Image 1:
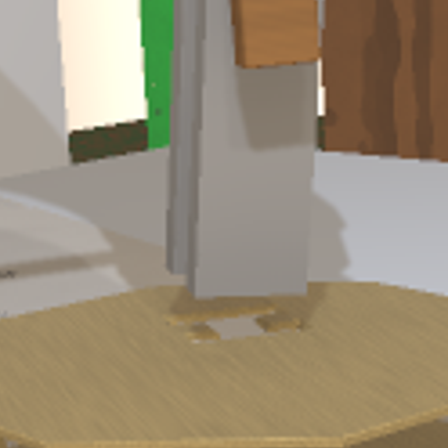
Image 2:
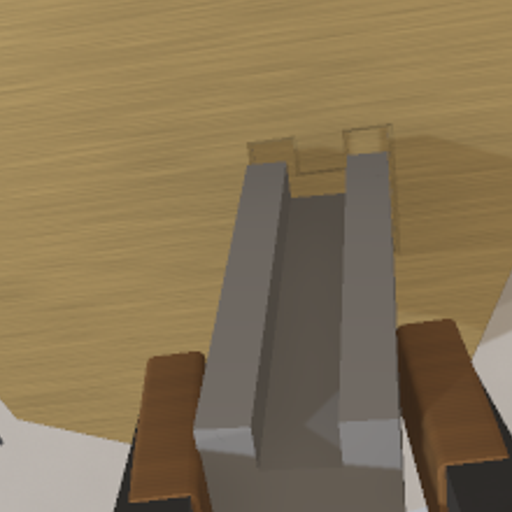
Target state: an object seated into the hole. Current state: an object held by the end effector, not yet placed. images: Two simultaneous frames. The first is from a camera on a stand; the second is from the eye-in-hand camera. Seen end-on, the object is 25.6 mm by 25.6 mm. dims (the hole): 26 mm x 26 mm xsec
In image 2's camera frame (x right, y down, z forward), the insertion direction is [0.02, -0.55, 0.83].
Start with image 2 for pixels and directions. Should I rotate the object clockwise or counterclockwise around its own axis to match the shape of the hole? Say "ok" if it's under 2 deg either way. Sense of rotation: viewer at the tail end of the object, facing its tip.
ok

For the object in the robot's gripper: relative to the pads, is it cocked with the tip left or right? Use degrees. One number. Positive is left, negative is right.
-7

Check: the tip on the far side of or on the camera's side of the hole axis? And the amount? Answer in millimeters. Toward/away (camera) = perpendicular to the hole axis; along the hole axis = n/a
camera's side, 0.3 mm

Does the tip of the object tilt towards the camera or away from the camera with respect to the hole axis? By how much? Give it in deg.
towards, 4 deg

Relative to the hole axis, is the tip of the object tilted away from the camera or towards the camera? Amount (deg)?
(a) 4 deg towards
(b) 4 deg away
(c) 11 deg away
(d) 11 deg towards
a

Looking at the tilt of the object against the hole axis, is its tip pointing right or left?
right

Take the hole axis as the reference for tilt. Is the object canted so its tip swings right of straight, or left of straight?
Right
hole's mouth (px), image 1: (236, 322)
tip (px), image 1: (234, 280)
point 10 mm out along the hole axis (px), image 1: (234, 279)
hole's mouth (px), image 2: (326, 202)
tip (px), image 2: (323, 221)
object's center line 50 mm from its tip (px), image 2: (312, 377)
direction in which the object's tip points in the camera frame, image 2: [0.10, -0.62, 0.78]
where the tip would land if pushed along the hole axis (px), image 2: (320, 201)
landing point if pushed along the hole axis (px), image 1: (237, 323)
